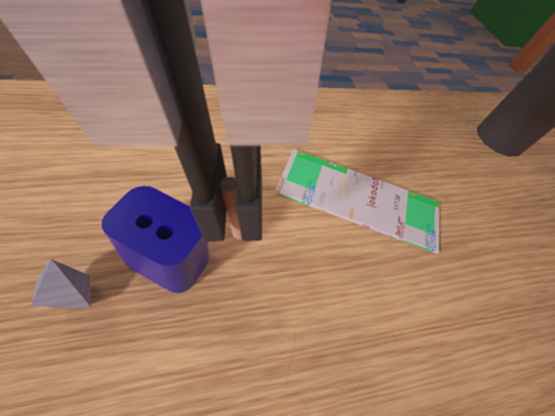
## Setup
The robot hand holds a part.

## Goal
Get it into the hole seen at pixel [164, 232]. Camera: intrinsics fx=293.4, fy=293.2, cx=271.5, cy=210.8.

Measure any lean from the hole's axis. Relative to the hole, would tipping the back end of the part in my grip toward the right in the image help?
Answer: Yes

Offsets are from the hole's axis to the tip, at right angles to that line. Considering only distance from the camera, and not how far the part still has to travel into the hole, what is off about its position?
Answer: It is too close to the camera

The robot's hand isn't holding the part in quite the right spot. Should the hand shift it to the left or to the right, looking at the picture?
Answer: It should shift it to the left.
